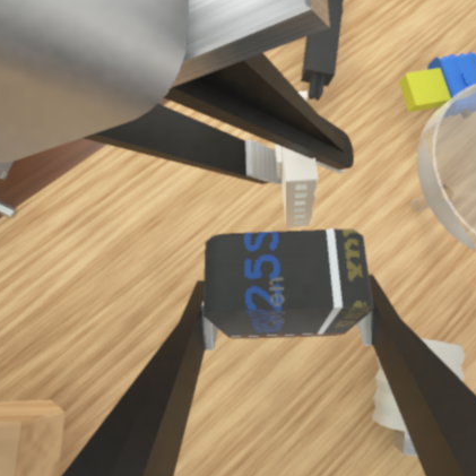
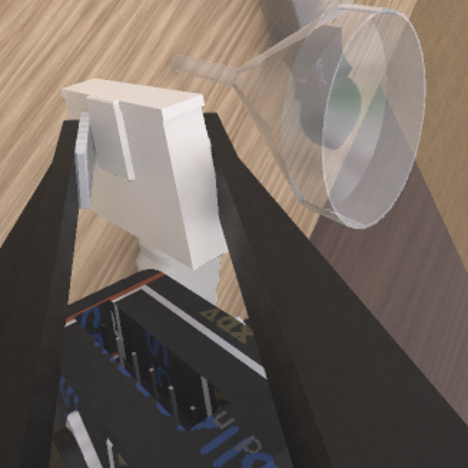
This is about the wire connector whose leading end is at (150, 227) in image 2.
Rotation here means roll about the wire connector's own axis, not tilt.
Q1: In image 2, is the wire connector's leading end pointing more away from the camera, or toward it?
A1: Away

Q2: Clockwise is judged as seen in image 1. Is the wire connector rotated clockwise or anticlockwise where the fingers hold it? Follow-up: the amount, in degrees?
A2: Clockwise, 32 deg

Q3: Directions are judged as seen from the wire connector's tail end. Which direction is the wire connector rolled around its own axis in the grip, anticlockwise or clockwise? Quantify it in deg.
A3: Anticlockwise, 32 deg
